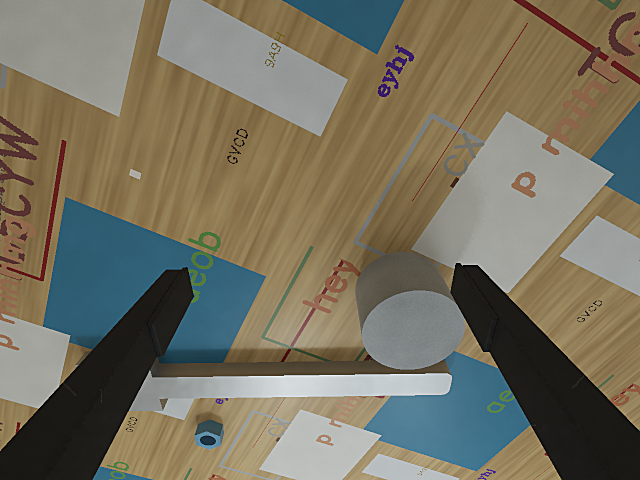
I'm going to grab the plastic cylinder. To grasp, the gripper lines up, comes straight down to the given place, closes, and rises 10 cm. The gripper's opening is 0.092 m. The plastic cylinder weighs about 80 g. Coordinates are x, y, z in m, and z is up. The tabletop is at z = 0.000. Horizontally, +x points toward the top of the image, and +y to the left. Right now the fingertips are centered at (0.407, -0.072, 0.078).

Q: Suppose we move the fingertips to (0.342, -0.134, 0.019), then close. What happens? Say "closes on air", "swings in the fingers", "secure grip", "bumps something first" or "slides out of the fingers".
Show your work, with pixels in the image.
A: Open fingertips: (347, 317) and (506, 315)
Their height above the table: 0.019 m
Way in: clear.
The fingers overlap it by 0.019 m from their tips.
Width at the pads: 0.053 m
Once gripped, the pads press on it head-on.
Weight: about 80 g
Center of mass: (405, 309), 0.005 m horizontally from the middle of where it's gripped
The pads can hold that.
Answer: secure grip

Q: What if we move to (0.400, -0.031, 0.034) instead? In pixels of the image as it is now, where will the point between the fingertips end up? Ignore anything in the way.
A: (233, 240)

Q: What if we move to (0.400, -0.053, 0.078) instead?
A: (270, 295)

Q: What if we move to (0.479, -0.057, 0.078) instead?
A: (266, 48)

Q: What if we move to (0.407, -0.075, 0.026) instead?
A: (327, 219)
